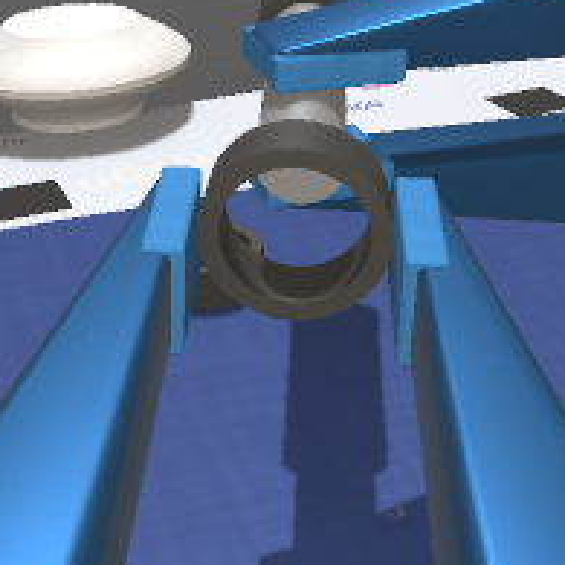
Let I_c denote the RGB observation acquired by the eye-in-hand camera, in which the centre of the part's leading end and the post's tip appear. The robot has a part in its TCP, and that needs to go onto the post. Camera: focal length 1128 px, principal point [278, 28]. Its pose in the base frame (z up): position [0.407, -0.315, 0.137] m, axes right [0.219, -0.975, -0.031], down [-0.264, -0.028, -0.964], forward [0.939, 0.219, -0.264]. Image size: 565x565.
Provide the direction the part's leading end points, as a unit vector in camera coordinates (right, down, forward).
[0.07, -0.35, 0.94]
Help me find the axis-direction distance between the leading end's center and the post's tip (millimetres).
2.6 mm
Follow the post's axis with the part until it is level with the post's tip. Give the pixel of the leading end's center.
[298, 194]
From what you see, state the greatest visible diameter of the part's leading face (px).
186 px
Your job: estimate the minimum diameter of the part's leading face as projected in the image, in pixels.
163 px
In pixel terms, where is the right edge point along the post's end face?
[348, 164]
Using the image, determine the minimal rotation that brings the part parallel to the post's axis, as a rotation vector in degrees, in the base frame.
[0, -1, 2]
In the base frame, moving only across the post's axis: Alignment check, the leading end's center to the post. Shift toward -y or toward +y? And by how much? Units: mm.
-y, 0.7 mm
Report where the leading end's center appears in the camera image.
[298, 202]
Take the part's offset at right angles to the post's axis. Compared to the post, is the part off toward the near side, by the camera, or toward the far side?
Toward the far side, 5.6 mm.
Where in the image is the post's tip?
[301, 162]
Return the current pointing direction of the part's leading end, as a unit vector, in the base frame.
[0.99, 0.15, 0.09]
